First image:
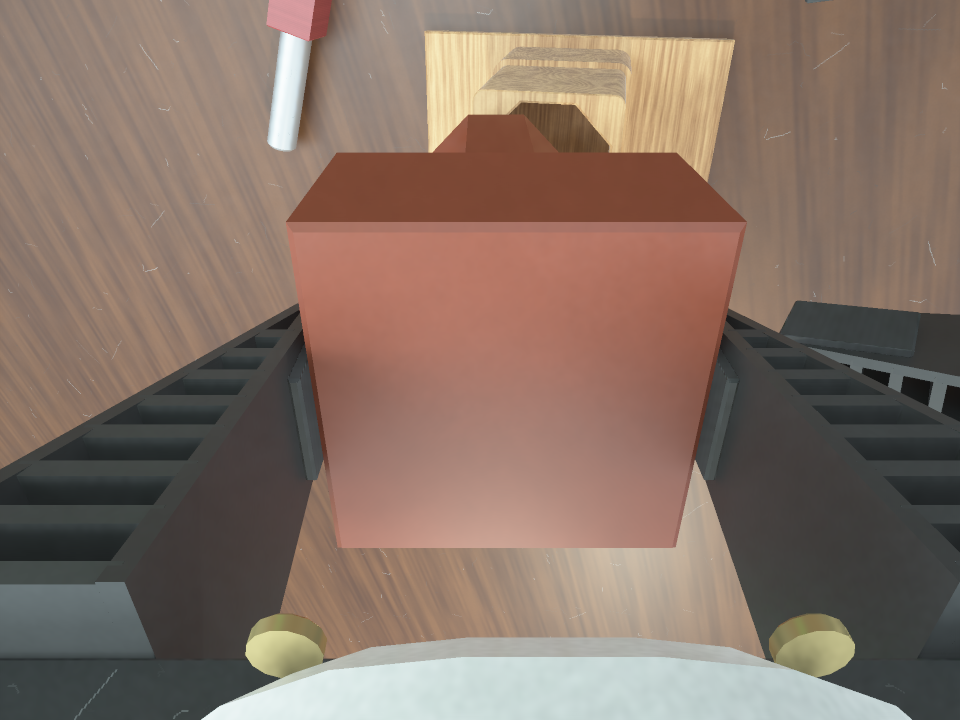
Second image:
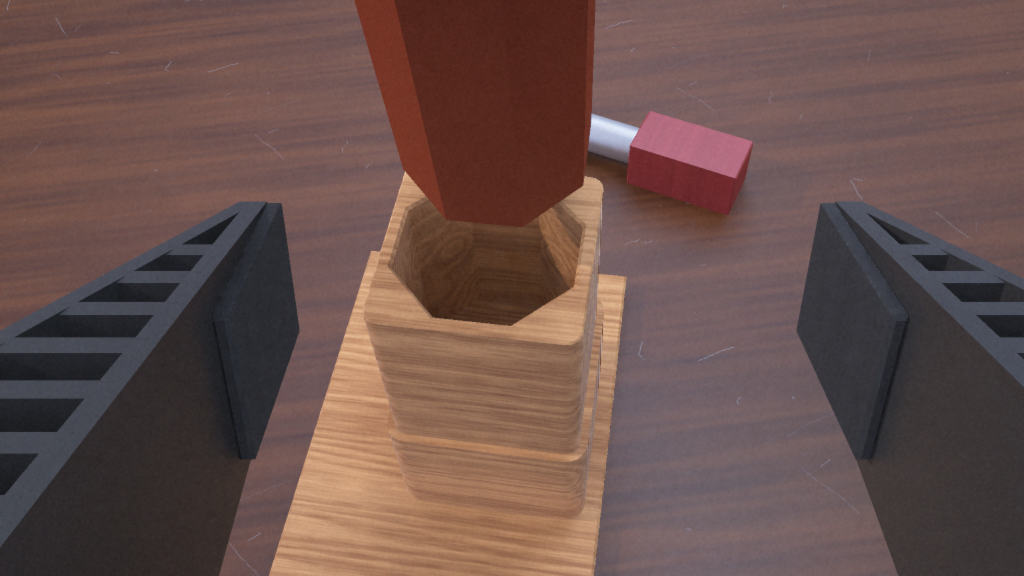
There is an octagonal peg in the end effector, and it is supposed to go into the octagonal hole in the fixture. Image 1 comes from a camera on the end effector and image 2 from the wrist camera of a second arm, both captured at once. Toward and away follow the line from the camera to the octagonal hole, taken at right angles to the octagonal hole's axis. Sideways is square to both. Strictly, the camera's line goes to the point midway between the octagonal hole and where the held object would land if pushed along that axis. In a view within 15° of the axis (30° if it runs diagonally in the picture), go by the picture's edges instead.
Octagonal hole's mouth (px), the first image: (543, 169)
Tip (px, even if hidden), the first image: (495, 179)
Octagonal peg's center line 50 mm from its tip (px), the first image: (499, 241)
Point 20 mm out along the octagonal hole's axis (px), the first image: (536, 189)
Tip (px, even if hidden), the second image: (498, 149)
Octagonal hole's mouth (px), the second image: (488, 245)
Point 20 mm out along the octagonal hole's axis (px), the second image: (481, 181)
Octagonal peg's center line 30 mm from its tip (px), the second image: (486, 55)
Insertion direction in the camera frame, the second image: [0.04, 0.59, 0.80]
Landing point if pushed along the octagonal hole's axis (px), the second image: (502, 201)
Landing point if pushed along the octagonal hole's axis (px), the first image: (503, 164)

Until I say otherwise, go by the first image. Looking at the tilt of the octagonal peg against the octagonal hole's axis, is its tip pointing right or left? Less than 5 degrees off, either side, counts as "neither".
Left

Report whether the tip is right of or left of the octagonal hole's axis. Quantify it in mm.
Left, 12 mm

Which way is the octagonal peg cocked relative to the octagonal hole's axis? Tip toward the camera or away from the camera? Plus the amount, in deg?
Away, 5 degrees

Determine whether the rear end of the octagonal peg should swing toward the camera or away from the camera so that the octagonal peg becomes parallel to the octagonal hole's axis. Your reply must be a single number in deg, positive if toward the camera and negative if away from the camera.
-5

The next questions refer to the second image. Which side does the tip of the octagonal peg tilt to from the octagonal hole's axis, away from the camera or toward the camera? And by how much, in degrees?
Away, 11 degrees

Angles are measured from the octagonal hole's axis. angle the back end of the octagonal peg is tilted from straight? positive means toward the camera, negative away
+11°

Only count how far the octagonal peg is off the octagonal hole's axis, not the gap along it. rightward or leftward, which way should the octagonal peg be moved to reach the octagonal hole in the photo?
leftward

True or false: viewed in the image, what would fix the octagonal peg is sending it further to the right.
False

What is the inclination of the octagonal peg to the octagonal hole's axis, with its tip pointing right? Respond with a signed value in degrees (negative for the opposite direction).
2

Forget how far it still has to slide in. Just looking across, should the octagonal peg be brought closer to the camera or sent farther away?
closer

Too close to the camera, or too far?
Too far.
